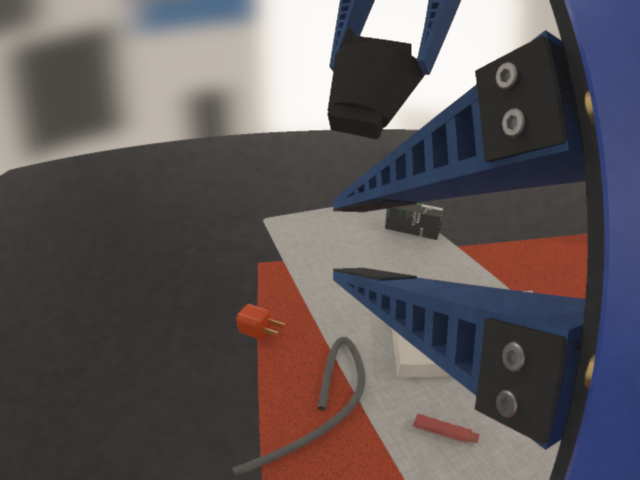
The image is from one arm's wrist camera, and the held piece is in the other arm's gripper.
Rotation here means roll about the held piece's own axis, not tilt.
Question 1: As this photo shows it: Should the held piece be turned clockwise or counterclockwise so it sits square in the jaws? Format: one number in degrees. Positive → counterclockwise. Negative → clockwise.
+16.8
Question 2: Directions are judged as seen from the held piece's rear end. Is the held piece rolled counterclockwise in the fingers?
yes
